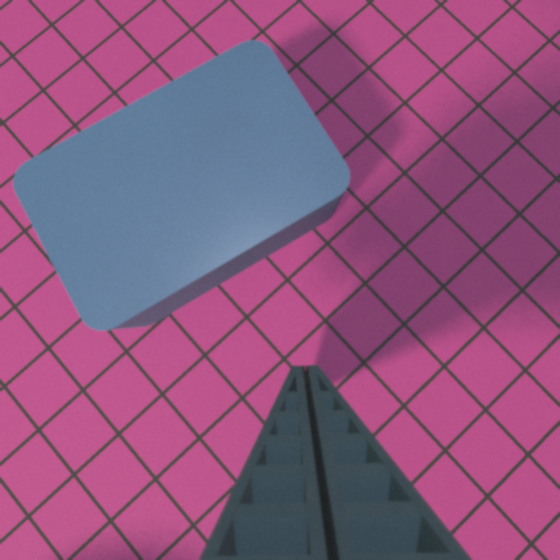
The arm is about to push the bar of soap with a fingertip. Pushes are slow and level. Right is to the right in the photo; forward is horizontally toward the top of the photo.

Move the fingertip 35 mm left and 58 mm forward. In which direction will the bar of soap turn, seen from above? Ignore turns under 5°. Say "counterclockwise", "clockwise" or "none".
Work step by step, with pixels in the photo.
The push goes from (304, 387) to (199, 207).
In the photo, it goes mostly up.
The center of mass is at (193, 194). Projected to the push's height, it's at (196, 198).
The push's line passes through the center of mass.
Pushing up, through the center of mass, slides it with almost no turn.
Answer: none
